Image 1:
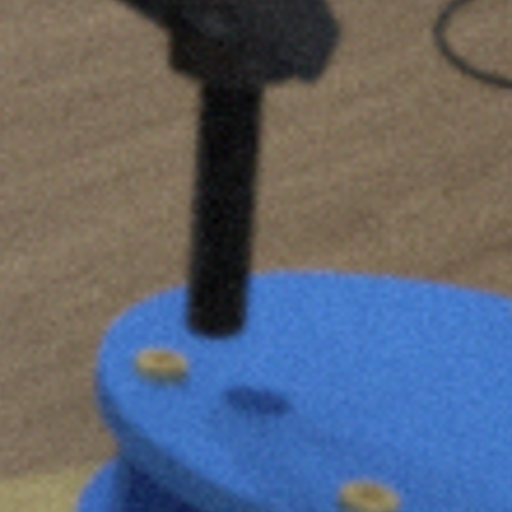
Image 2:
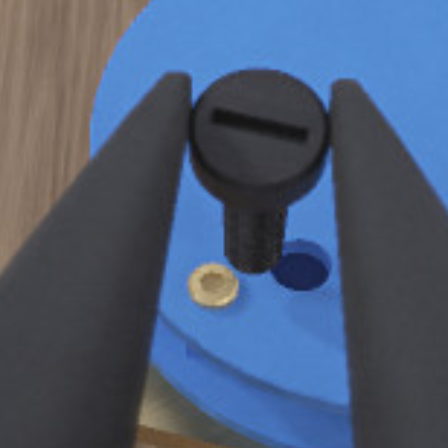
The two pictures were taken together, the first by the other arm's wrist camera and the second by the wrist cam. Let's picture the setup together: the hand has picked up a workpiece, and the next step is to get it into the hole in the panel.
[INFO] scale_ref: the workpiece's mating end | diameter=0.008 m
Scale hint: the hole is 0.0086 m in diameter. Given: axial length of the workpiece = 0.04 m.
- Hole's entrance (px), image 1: [256, 400]
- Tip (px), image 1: [215, 326]
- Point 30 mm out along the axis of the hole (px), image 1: [298, 167]
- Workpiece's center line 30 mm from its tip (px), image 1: [231, 94]
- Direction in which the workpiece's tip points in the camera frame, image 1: [-0.05, 0.88, 0.47]
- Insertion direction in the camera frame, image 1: [-0.15, 0.91, 0.38]
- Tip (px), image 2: [253, 249]
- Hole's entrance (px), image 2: [300, 265]
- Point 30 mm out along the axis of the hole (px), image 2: [315, 155]
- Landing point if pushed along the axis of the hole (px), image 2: [251, 274]
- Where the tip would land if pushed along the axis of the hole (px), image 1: [205, 384]
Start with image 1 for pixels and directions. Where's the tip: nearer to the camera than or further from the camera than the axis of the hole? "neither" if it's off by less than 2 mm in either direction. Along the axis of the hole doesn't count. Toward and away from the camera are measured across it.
Further
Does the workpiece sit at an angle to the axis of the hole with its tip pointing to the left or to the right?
Right
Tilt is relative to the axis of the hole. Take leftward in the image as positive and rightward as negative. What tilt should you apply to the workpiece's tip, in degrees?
5°
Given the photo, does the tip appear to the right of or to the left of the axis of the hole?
Left
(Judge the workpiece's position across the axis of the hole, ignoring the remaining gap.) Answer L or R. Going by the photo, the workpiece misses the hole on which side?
L
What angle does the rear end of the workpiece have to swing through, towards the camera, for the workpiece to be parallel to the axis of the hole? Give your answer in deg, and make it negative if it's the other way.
-6
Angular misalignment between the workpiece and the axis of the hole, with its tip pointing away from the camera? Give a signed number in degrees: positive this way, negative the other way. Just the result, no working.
+6
